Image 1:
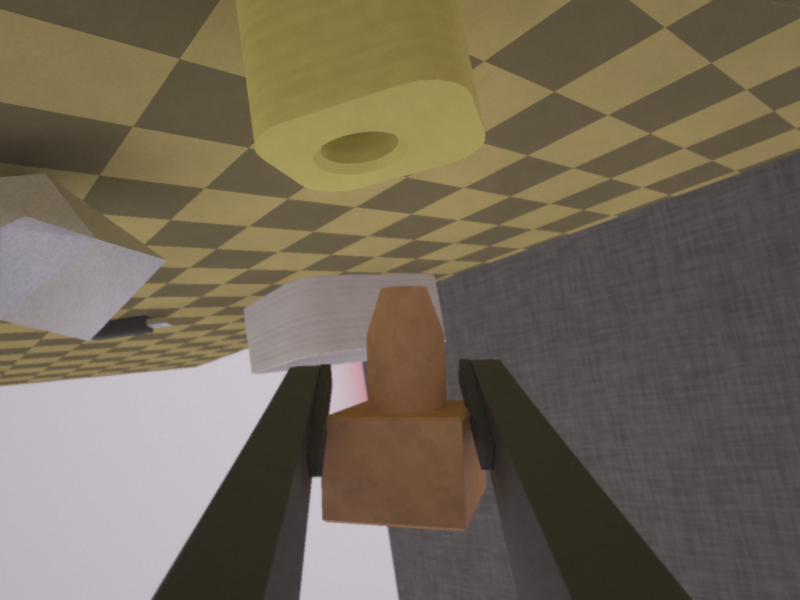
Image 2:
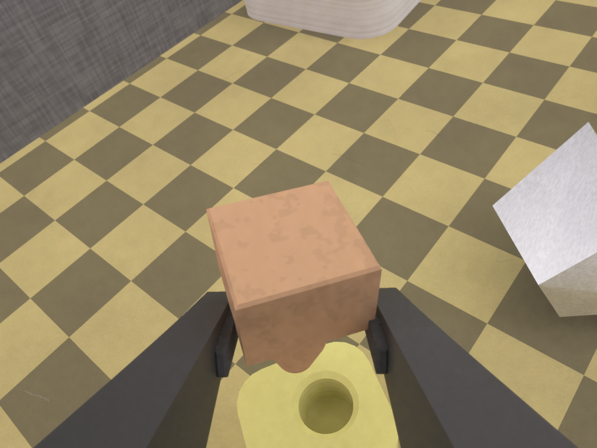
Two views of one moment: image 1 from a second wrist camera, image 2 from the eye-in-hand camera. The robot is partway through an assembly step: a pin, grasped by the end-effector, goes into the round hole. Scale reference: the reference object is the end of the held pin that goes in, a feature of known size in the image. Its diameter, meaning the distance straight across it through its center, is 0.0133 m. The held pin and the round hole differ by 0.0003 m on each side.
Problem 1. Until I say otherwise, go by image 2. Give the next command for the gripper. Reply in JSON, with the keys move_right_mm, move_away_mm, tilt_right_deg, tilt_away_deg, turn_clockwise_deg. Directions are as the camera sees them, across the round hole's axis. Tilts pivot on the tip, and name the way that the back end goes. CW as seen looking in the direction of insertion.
{"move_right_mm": 3.0, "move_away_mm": -2.4, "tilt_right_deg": -9, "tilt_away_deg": -4, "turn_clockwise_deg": 0}
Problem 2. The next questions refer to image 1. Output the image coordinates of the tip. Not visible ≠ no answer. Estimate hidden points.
(403, 288)
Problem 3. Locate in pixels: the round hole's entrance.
(361, 154)
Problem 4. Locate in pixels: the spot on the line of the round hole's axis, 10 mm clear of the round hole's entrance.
(369, 208)
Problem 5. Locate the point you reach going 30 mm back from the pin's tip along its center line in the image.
(409, 464)
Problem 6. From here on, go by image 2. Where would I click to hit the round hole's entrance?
(325, 403)
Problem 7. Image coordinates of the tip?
(295, 356)
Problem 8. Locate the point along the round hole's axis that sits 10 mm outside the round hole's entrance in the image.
(320, 387)
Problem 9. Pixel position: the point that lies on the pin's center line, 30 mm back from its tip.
(289, 262)
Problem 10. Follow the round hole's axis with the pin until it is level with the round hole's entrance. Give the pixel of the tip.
(310, 398)
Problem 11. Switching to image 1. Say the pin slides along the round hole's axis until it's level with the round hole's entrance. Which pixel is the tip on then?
(380, 155)
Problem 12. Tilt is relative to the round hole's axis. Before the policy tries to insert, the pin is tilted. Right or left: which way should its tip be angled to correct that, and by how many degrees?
Left, 7.6 degrees
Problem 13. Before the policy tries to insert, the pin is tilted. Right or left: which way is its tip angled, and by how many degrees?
Right, 7.6 degrees
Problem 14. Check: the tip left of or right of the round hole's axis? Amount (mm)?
right, 3.5 mm
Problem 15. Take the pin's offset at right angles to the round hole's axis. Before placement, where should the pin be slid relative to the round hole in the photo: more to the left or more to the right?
It should be slid more to the left.
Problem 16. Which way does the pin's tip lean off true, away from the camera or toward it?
Toward
